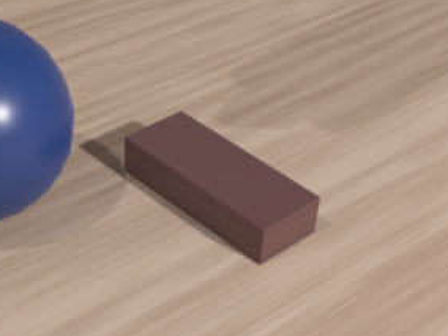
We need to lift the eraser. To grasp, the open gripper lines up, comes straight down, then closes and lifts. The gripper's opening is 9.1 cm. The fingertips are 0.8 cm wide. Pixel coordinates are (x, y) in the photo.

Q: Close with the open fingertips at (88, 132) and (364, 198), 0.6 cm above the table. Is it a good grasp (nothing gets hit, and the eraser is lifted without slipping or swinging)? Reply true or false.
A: false
